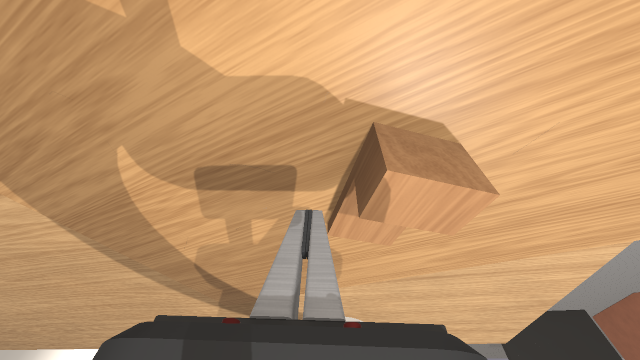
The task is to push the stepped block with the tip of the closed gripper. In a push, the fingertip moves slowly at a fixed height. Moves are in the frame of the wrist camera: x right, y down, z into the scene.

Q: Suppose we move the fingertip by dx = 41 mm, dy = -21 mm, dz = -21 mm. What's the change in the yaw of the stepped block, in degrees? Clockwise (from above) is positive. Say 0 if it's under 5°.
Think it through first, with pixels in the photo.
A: The push goes from (309, 213) to (399, 173).
In the photo, it goes mostly right.
The center of mass is at (397, 191). Projected to the push's height, it's at (400, 203).
The push's line passes above the center of mass.
Pushing right, above the center of mass, turns it clockwise.
Answer: 37
